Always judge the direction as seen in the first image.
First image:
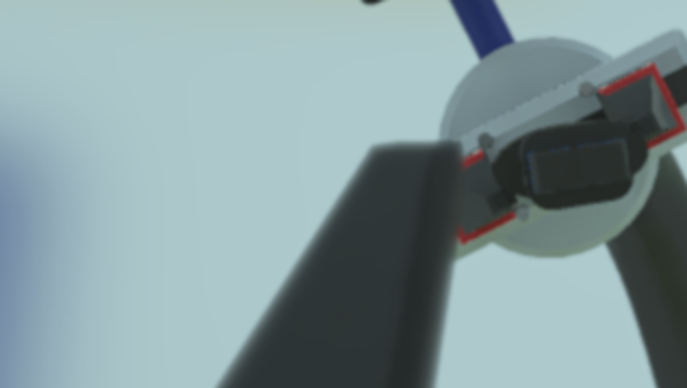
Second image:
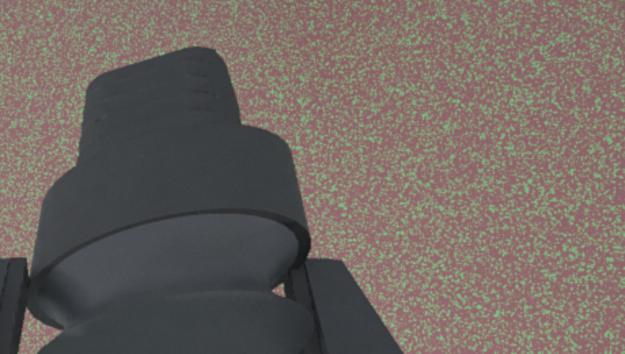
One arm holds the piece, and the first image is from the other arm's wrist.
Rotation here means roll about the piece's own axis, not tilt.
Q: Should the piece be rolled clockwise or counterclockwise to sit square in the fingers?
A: Counterclockwise
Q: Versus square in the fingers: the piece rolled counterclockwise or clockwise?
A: Clockwise
